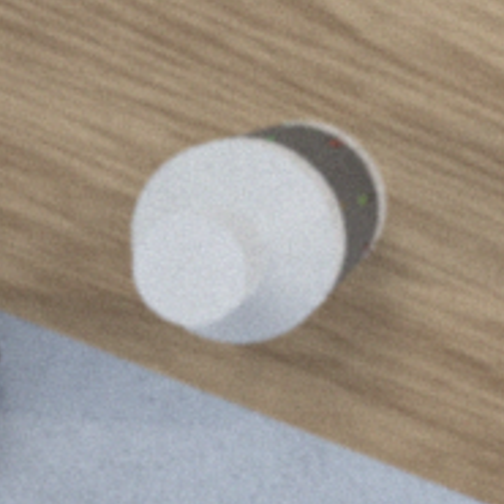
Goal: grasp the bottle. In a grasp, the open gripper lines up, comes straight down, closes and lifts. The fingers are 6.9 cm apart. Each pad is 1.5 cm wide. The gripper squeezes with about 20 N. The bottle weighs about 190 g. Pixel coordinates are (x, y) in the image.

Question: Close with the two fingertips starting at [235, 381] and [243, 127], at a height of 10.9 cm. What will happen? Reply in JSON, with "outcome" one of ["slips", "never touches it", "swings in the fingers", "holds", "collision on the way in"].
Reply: {"outcome": "holds"}
